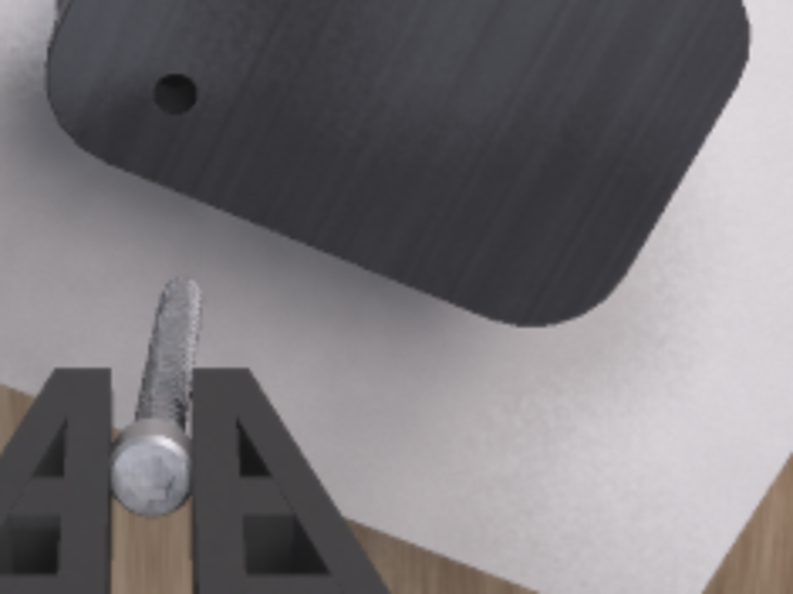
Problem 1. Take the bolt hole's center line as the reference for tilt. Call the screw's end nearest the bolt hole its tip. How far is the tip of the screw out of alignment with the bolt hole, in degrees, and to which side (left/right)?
4 degrees, right
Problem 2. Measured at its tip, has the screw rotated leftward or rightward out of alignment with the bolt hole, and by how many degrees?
Rightward, 4°
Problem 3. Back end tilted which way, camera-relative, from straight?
Toward the camera.
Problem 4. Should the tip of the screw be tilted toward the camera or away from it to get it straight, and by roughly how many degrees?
Toward the camera, 8°
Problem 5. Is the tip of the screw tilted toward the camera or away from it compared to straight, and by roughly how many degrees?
Away from the camera, 8°
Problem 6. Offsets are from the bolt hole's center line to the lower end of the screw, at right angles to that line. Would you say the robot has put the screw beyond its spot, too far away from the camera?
Yes
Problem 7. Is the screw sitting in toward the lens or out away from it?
out
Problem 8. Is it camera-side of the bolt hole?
No.
